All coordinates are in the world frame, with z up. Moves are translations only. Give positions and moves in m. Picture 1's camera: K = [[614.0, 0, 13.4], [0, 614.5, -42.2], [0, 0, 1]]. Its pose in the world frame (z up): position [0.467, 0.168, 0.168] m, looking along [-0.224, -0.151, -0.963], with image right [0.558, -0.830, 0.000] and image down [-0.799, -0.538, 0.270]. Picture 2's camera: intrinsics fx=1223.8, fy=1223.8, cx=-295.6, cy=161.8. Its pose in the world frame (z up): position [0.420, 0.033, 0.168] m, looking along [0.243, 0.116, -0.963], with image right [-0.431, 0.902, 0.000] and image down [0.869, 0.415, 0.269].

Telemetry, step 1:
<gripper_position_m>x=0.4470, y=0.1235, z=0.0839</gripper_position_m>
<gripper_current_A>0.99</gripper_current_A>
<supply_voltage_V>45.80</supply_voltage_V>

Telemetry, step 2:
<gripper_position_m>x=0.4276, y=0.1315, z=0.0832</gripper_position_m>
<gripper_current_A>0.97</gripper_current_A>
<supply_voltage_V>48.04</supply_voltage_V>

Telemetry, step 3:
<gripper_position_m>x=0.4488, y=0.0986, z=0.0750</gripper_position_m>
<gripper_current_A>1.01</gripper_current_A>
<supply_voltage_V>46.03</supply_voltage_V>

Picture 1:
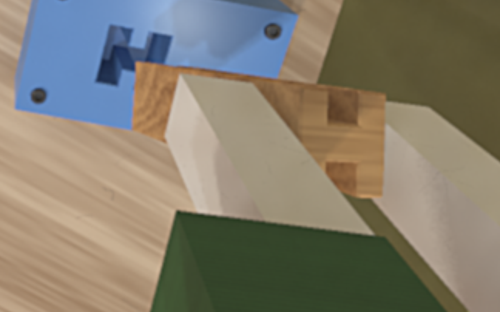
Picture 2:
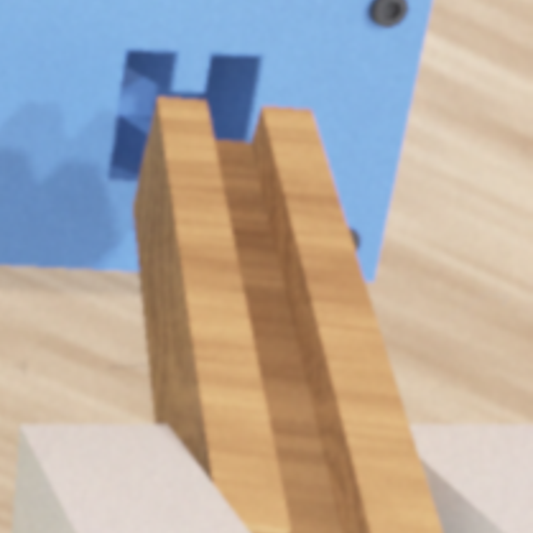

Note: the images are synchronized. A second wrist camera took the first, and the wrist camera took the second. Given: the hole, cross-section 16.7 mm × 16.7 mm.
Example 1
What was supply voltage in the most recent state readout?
46.03 V

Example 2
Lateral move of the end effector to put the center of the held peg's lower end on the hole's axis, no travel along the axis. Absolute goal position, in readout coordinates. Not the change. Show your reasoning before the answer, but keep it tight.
Now at x=0.4488, y=0.0986, z=0.0750
Move by x=-0.0013, y=0.0033, z=0.0000
x: 0.4488 - 0.0013 = 0.4475
y: 0.0986 + 0.0033 = 0.1019
z: 0.0750 + 0.0000 = 0.0750
Answer: x=0.4475, y=0.1019, z=0.0750

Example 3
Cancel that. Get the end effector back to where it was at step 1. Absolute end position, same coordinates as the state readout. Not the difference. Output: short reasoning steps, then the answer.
Now at x=0.4488, y=0.0986, z=0.0750
Move by x=-0.0018, y=0.0249, z=0.0089
x: 0.4488 - 0.0018 = 0.4470
y: 0.0986 + 0.0249 = 0.1235
z: 0.0750 + 0.0089 = 0.0839
Answer: x=0.4470, y=0.1235, z=0.0839

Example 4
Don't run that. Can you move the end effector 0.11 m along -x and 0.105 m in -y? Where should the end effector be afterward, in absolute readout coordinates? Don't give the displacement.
x=0.3388, y=-0.0064, z=0.0750
